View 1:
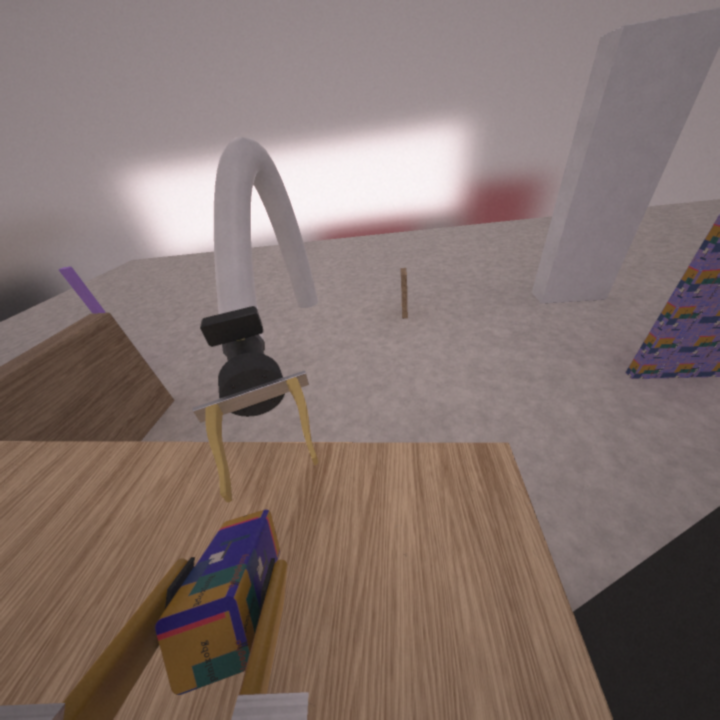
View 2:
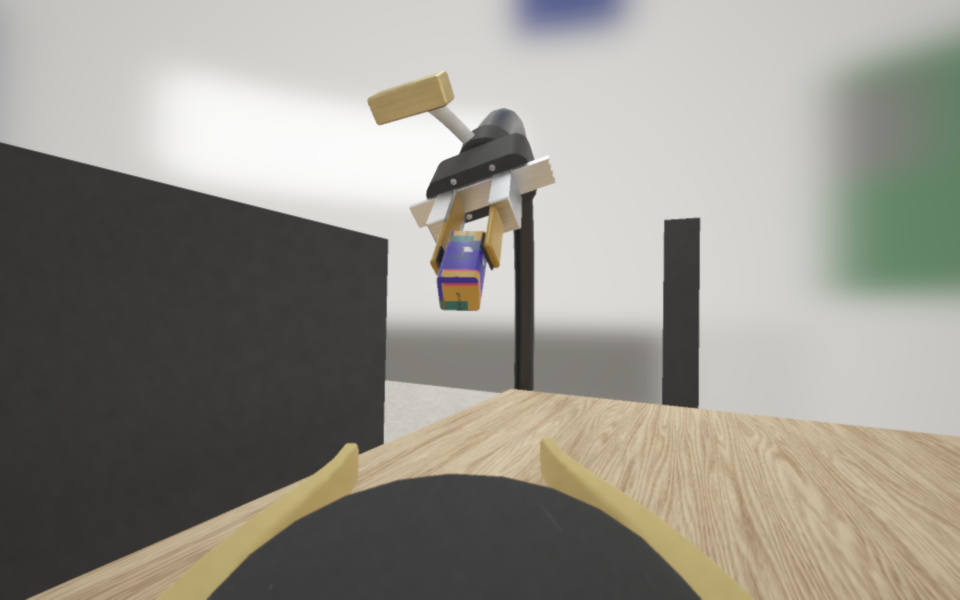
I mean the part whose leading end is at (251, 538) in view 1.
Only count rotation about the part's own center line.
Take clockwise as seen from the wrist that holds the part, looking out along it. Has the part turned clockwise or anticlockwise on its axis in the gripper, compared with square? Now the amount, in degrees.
19 degrees anticlockwise

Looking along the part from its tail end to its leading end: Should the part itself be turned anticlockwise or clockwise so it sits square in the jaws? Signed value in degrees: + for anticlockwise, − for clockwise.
-19
